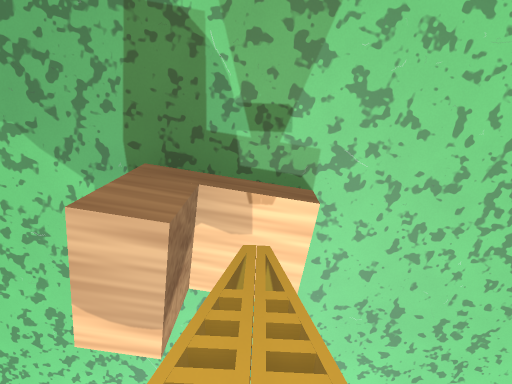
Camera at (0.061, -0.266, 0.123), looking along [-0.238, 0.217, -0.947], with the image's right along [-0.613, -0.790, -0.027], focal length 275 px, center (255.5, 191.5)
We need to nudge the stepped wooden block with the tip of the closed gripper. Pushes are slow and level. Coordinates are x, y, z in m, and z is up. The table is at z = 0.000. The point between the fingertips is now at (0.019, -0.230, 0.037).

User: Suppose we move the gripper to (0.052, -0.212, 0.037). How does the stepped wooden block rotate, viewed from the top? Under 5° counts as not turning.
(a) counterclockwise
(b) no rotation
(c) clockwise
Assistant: a

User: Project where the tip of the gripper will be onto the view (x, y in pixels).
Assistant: (154, 222)
